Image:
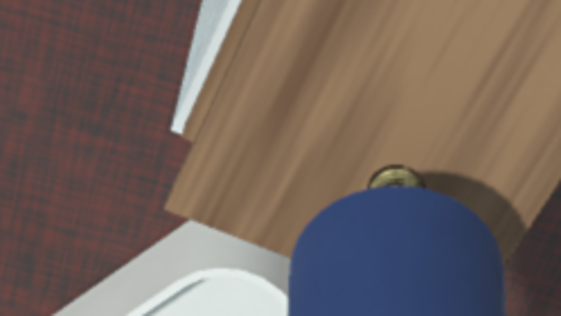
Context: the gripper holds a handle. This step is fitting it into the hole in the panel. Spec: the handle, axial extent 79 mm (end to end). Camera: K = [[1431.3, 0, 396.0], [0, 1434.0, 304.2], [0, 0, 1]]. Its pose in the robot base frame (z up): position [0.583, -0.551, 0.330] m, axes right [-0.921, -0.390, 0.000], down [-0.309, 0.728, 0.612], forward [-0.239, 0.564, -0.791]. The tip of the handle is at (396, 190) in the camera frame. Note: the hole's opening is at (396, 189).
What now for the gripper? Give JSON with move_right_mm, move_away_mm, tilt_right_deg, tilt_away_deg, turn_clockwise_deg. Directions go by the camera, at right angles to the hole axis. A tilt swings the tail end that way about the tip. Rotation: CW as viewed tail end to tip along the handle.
{"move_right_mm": 0.0, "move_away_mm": 0.0, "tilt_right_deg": 0, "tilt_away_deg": 0, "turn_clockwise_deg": 0}
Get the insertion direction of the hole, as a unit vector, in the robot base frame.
[0.00, 0.00, -1.00]
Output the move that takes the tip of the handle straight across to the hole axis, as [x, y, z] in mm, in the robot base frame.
[0.0, 0.0, 0.0]
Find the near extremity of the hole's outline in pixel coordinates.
(396, 164)
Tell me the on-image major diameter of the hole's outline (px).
58 px
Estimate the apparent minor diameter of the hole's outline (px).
49 px
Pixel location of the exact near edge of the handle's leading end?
(396, 168)
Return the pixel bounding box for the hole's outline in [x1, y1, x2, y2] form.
[367, 164, 425, 213]
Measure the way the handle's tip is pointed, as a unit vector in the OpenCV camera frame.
[0.00, -0.61, 0.79]
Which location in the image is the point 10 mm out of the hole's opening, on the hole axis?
(396, 227)
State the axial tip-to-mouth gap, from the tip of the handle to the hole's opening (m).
0.0002 m
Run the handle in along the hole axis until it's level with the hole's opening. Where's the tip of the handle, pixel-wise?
(396, 189)
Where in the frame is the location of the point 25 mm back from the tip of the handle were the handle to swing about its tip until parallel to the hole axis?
(396, 290)
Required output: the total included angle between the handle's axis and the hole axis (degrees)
0°
